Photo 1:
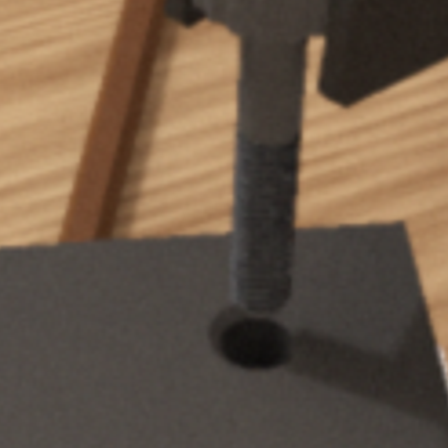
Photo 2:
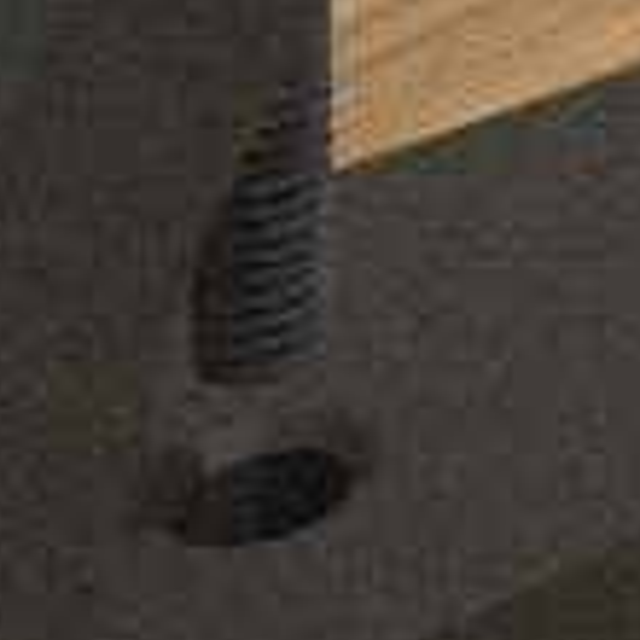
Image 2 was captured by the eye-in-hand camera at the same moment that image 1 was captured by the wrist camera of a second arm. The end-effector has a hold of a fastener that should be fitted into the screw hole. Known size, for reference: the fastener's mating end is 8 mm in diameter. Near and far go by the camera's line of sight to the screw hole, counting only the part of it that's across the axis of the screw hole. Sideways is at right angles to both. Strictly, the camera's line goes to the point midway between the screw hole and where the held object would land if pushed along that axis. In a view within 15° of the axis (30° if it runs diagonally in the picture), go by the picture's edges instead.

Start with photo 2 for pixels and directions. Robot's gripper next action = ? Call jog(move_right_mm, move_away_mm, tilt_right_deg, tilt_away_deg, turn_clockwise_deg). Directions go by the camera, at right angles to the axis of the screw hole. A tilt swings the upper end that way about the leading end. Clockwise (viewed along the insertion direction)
jog(0.0, 0.0, 0, 0, 0)
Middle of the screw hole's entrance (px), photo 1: [257, 335]
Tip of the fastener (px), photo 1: [259, 294]
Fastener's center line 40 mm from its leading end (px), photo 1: [273, 44]
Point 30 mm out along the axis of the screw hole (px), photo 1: [267, 160]
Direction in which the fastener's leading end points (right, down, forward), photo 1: [-0.04, 0.68, 0.73]
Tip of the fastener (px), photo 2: [262, 349]
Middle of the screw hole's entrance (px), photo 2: [264, 475]
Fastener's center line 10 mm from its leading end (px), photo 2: [261, 179]
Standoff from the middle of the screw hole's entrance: 7.5 mm
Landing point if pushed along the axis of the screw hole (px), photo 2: [264, 475]
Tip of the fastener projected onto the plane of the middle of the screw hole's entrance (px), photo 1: [257, 335]
